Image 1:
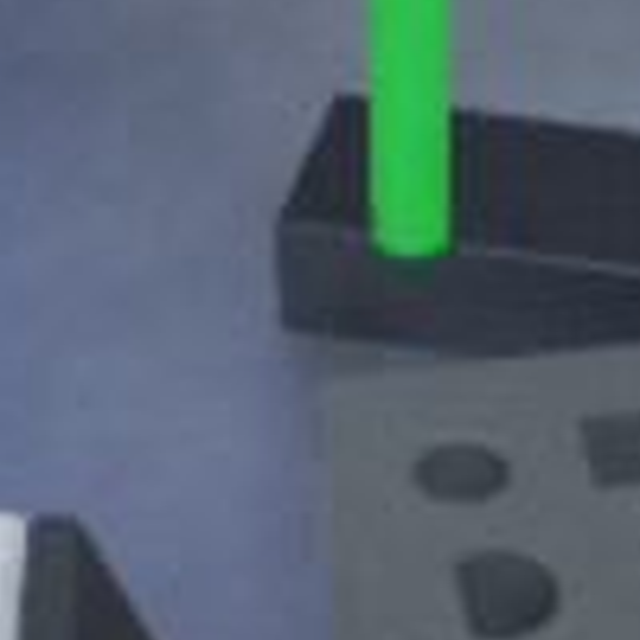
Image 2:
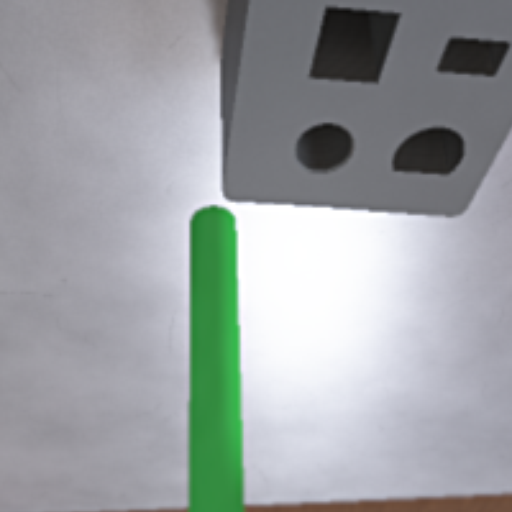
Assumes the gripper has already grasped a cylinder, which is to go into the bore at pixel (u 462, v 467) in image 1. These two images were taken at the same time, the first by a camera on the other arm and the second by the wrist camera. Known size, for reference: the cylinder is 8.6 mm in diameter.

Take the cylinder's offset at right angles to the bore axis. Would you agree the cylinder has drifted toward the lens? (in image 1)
No

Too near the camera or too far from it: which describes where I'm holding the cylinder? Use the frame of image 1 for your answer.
Too far from it.

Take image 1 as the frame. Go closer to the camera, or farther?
Closer.

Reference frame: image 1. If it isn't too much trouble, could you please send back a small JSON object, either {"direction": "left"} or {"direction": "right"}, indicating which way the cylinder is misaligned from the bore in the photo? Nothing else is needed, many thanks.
{"direction": "left"}
